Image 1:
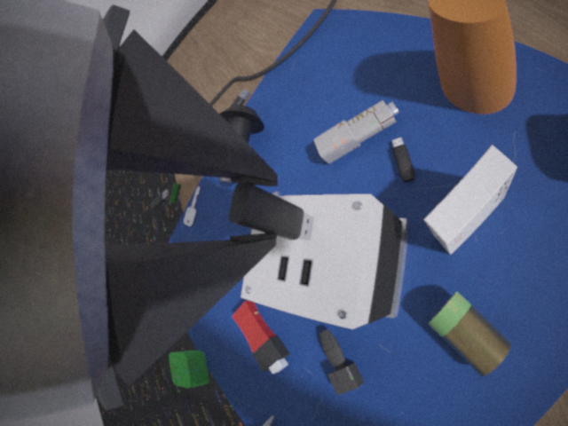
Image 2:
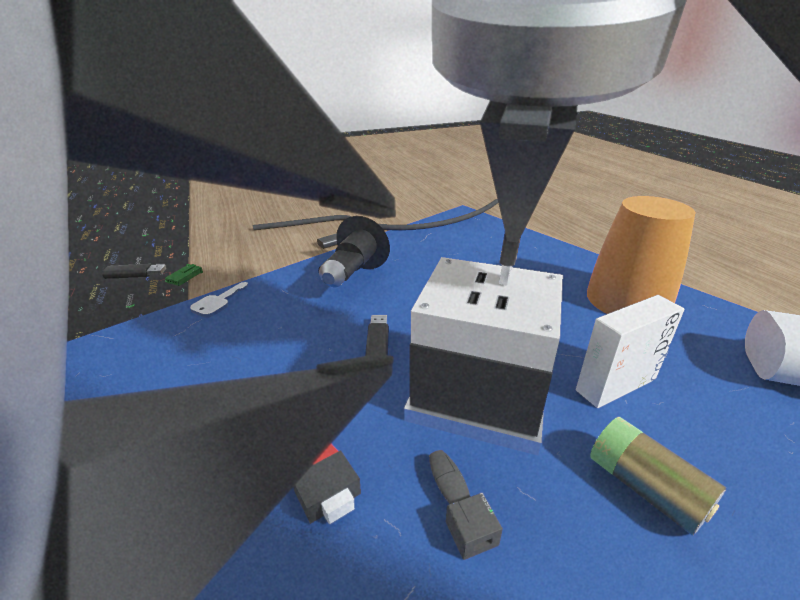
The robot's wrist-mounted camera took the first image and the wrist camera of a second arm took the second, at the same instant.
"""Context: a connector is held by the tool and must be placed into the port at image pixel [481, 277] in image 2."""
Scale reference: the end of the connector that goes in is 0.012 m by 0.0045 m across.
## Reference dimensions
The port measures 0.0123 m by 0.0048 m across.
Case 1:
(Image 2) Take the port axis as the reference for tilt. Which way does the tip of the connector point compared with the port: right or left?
Left
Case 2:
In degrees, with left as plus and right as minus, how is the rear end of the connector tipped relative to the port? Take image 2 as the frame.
-2°
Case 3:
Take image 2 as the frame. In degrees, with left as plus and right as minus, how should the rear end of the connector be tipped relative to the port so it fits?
+2°
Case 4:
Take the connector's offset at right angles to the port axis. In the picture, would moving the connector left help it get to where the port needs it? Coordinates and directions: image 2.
Yes
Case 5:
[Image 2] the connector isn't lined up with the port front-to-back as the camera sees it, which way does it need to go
back, away from the camera
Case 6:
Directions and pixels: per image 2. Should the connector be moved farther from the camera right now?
Yes
